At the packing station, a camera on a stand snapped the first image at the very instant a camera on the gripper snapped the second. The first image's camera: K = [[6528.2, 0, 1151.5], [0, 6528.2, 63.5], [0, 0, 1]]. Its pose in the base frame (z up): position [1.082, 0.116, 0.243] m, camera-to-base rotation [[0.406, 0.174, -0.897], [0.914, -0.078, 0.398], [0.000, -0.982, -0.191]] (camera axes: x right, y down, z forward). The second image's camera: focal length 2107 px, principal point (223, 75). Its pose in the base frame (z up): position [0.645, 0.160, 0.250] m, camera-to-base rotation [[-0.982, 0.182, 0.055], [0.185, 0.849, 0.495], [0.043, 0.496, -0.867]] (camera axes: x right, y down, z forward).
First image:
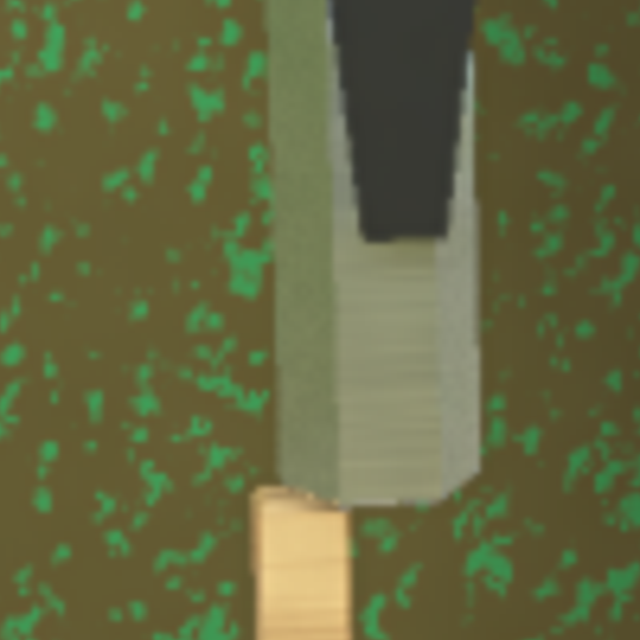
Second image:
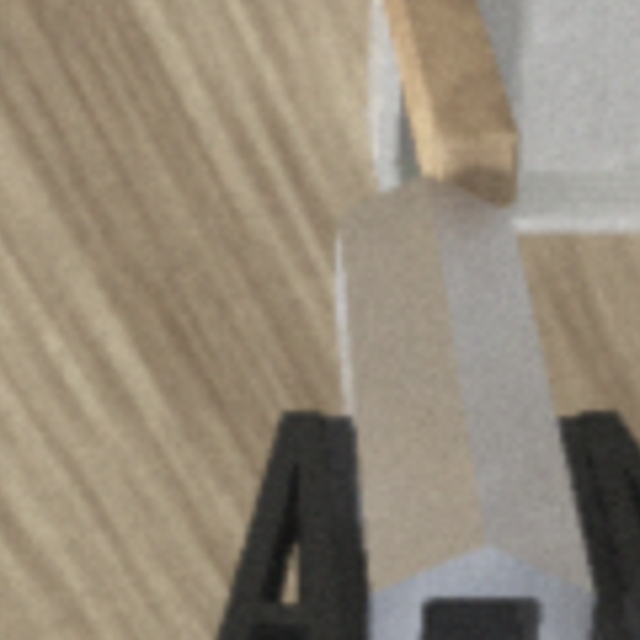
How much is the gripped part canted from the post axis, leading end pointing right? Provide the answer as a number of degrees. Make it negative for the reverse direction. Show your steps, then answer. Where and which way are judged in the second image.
Leading end at (422, 253)
30 mm back along its center line: (462, 533)
If it were straight, that would be at (483, 535)
The difference has a component of 19.9 px left
At about 16.52 px/mm, that's 19.9 / 16.52 = 1.2 mm
Its tail end leans asin(1.2 / 30) = 2° that way, so its leading end points right
=> 2
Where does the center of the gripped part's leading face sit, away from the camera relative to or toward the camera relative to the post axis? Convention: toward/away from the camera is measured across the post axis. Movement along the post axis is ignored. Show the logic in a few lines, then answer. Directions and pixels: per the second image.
The second image: leading end at (422, 253), post at (476, 177)
The first image: leading end at (381, 480), post at (299, 492)
Let g be the gap along the axis, d the offset away from the second image's camera, and s the offset to the right in the second image
s ≈ -5.1 mm
In the second image it looks 4.4 mm out along the axis: 0.56 g + 0.83 d + 0.03 s = 4.4
In the first image it looks 0.7 mm out along the axis: 0.97 g + 0.09 d + 0.24 s = 0.7
Solving: g = 1.6 mm, d = 4.4 mm
=> Away
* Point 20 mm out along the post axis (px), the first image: (292, 223)
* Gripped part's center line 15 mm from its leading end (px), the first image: (375, 279)
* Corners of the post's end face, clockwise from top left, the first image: (259, 485), (331, 481), (339, 499), (266, 503)
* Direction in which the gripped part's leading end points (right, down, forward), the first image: [0.00, 0.97, 0.23]
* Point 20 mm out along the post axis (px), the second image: (522, 344)
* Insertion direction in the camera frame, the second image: [-0.04, -0.50, 0.87]
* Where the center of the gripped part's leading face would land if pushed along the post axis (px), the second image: (419, 241)
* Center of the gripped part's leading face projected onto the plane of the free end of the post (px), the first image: (381, 501)
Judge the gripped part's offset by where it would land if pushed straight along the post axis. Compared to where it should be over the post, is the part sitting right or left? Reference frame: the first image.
right
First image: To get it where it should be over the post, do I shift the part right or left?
left
